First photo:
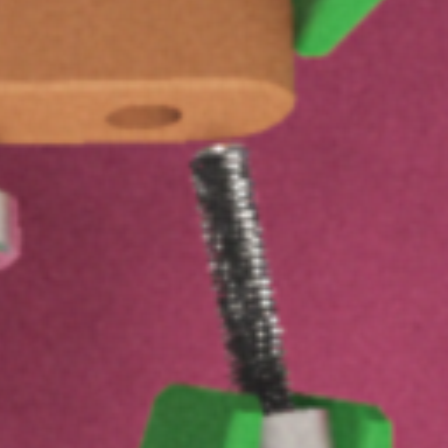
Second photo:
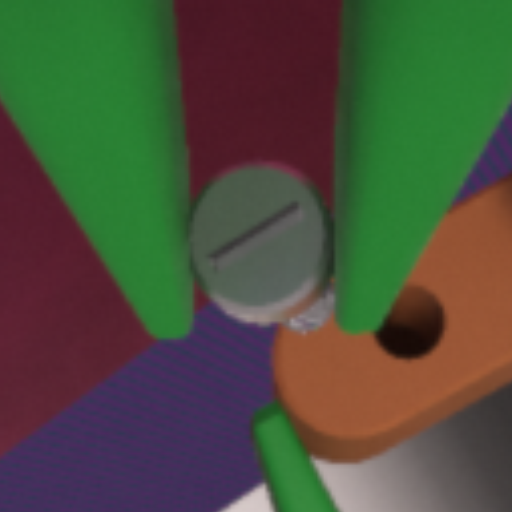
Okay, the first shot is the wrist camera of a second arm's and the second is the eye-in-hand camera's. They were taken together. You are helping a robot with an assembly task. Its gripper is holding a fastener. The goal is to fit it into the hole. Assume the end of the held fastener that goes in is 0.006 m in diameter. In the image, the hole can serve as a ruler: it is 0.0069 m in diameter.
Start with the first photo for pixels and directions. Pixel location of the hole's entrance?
(143, 117)
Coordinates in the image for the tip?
(217, 152)
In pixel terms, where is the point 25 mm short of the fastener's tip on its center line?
(265, 412)
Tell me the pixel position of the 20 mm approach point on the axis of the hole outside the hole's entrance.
(150, 335)
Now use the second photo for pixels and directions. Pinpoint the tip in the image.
(304, 300)
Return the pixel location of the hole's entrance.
(408, 322)
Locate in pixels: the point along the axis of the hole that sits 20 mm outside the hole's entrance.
(427, 272)
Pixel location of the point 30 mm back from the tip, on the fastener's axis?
(258, 239)
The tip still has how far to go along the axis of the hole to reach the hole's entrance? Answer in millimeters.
1 mm
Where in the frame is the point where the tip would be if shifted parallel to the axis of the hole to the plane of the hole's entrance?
(304, 303)
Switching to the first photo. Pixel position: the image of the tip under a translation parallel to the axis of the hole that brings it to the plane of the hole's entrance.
(217, 138)
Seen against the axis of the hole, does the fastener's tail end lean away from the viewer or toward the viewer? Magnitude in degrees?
away, 2.1 degrees
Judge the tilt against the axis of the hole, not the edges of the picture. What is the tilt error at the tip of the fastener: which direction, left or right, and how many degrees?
Left, 8.2°
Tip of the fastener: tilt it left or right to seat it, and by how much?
Right by 8.2°
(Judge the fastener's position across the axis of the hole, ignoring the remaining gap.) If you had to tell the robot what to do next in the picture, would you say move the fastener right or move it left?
I'd say move it left.
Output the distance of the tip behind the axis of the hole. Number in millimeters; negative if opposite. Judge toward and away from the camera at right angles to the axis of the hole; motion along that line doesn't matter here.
+7
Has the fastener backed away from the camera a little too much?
Yes
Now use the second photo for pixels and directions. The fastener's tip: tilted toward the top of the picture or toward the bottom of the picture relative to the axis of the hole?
up
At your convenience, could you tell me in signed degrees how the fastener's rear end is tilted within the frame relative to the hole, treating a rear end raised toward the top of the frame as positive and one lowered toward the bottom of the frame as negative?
-3.3°
